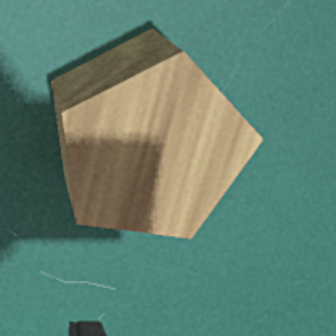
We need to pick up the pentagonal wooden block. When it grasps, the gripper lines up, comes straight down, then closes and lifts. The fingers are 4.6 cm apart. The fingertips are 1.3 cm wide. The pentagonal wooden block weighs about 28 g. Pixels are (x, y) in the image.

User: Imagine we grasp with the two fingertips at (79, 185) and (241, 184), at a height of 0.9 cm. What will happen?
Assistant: A finger hits the pentagonal wooden block on the way in.
